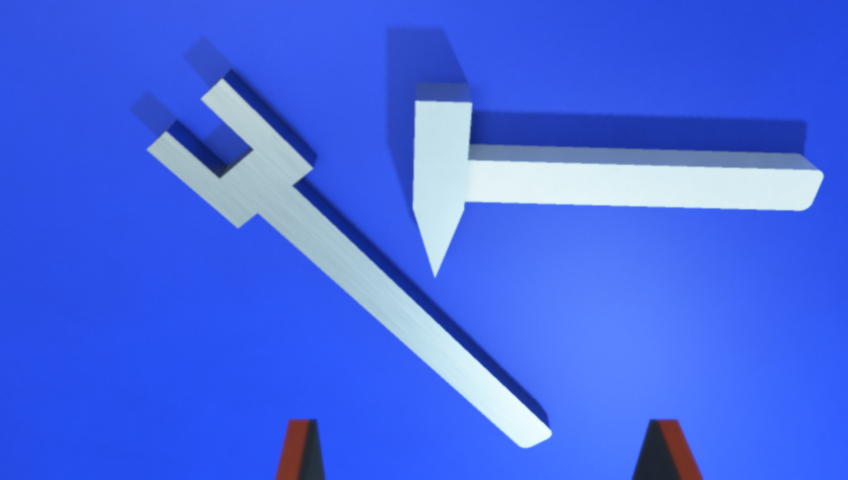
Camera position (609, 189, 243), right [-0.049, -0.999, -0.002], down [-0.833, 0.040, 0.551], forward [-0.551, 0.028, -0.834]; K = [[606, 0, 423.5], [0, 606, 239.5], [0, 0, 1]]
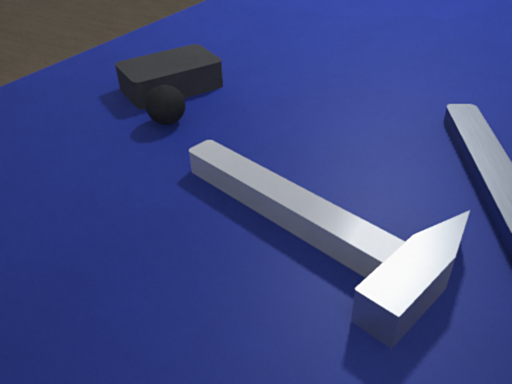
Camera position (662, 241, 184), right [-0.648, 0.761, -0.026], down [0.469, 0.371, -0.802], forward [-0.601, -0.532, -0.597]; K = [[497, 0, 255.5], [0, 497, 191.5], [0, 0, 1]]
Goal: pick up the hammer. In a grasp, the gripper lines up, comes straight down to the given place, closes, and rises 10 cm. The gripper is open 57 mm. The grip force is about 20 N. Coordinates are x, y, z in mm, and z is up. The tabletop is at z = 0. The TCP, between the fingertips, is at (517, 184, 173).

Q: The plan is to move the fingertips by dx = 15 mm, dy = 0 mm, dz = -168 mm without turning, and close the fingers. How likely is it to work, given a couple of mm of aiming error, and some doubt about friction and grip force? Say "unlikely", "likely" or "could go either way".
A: could go either way
